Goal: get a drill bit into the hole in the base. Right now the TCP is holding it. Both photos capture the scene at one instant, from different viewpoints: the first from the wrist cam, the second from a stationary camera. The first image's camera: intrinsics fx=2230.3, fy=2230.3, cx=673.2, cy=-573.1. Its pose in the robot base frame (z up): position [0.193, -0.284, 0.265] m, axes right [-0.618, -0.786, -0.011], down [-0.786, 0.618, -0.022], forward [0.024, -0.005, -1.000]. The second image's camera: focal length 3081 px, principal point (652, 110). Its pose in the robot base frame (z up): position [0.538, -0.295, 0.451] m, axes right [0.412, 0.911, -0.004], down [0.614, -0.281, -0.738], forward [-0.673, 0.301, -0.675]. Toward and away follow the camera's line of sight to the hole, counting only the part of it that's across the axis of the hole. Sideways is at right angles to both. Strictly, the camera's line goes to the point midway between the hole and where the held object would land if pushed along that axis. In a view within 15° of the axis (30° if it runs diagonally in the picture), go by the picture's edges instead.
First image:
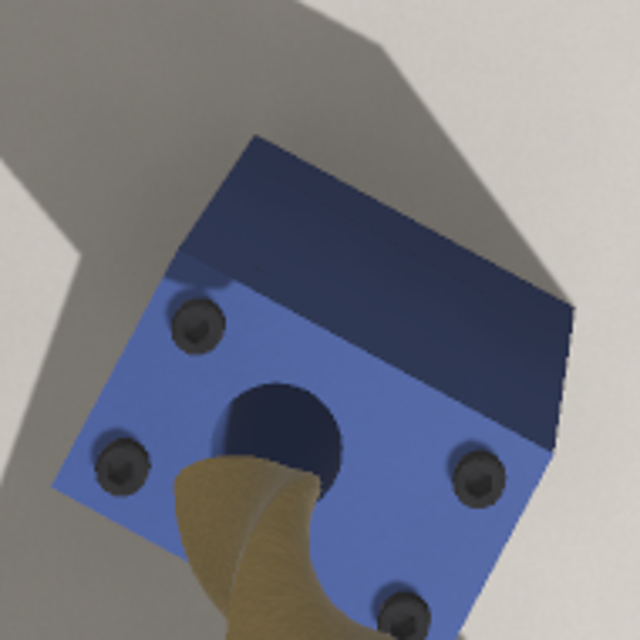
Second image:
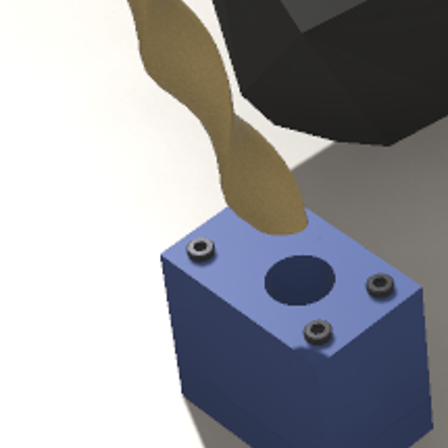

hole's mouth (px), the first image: (276, 449)
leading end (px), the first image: (242, 488)
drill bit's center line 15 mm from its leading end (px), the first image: (269, 557)
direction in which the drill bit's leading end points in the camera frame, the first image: [-0.34, 0.06, 0.94]
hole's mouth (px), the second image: (299, 280)
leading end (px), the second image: (280, 223)
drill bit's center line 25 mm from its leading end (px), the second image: (220, 124)
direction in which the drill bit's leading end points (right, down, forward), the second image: [0.35, 0.72, 0.60]
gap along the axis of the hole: 19.1 mm
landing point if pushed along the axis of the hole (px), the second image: (289, 297)
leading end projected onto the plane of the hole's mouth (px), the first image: (281, 402)
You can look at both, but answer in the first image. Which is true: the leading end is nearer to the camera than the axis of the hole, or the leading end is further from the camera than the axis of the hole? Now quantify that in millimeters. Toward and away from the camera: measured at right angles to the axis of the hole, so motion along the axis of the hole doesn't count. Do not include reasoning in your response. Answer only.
nearer, 4.5 mm
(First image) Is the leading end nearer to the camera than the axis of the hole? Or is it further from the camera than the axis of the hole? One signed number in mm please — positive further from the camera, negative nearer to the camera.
-4.5
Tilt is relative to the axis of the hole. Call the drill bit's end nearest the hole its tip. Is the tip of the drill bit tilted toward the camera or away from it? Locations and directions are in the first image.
away
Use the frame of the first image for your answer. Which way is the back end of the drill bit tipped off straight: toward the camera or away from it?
The back end is tipped toward the camera.
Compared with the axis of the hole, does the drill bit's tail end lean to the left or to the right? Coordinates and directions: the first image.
right
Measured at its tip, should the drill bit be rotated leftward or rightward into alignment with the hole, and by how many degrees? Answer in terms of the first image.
Rightward, 18°
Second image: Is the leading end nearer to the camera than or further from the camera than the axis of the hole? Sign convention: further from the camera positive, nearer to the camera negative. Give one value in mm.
-4.1
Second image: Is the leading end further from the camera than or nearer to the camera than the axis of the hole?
nearer
